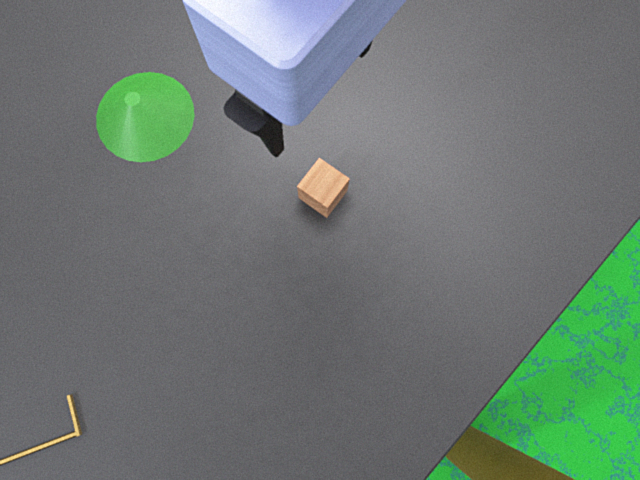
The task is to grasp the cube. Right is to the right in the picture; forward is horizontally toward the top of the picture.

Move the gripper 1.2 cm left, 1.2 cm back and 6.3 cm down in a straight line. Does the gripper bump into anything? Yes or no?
No
